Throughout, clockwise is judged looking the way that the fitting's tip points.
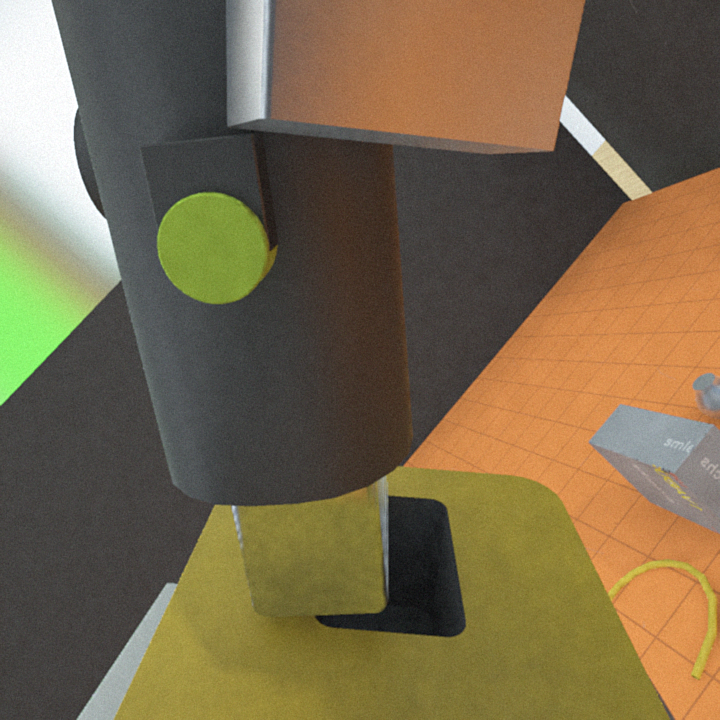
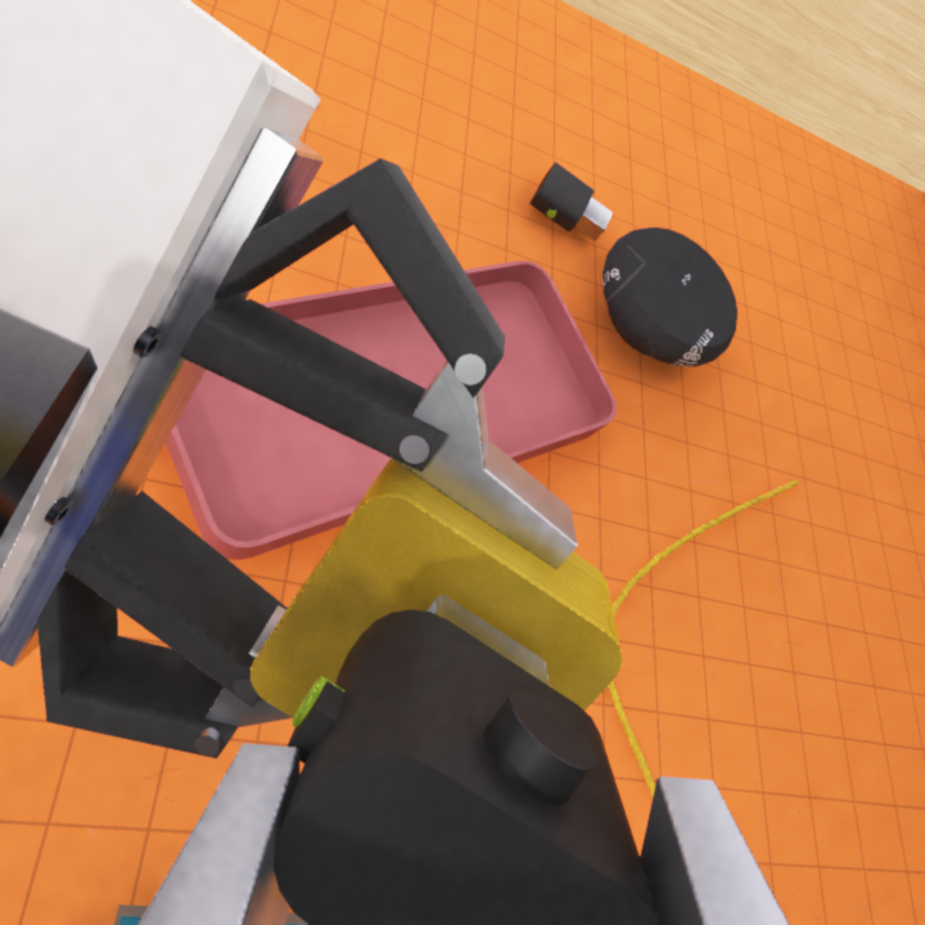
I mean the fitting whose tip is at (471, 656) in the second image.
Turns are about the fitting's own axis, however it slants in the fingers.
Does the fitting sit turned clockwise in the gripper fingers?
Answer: yes
